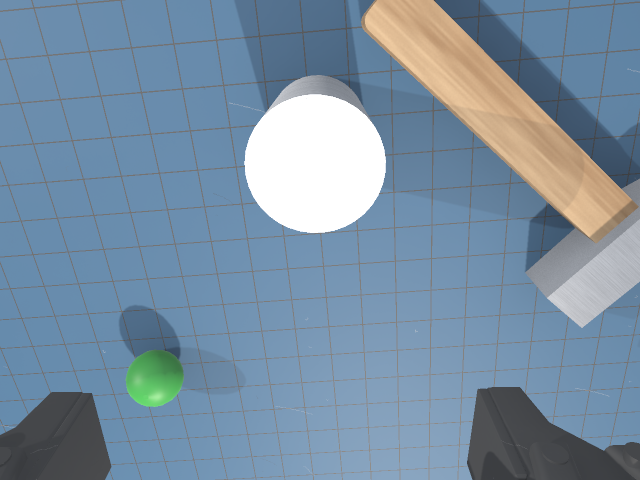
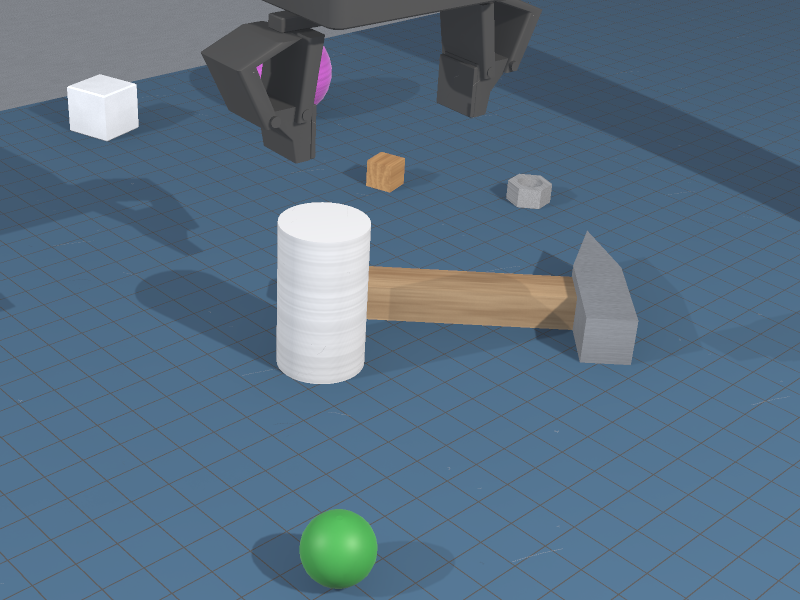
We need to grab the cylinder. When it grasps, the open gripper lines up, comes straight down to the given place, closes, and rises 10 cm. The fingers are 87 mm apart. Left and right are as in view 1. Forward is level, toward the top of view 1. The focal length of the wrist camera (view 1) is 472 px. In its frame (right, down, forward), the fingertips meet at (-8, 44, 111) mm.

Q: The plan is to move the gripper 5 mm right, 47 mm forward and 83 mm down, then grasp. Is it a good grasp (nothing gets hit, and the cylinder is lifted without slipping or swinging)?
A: Yes.
